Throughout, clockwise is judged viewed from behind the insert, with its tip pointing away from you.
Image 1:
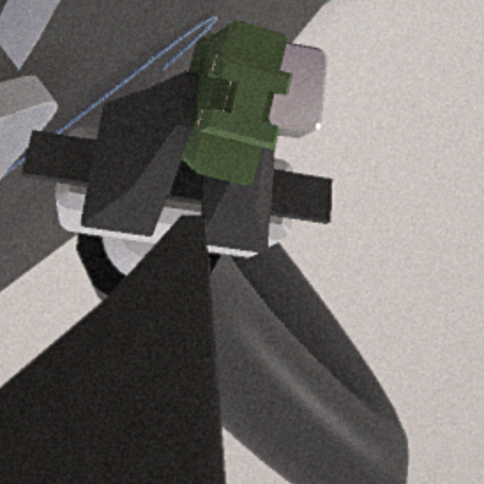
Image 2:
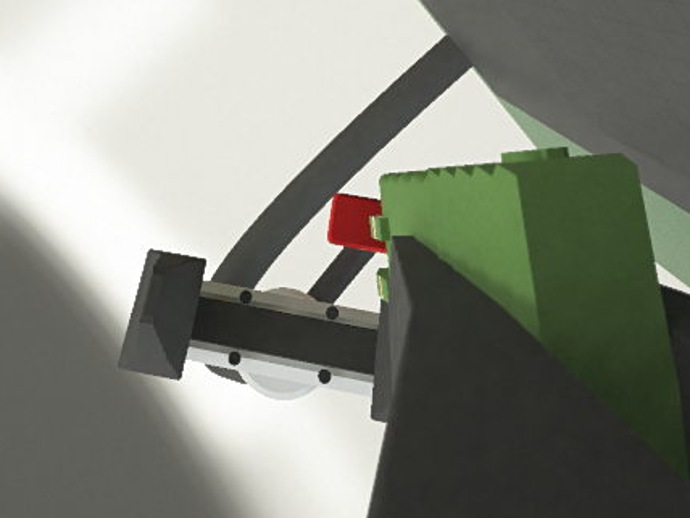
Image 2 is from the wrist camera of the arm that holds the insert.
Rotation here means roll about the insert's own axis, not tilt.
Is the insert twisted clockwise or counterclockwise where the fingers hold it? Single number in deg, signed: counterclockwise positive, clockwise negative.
+4.7
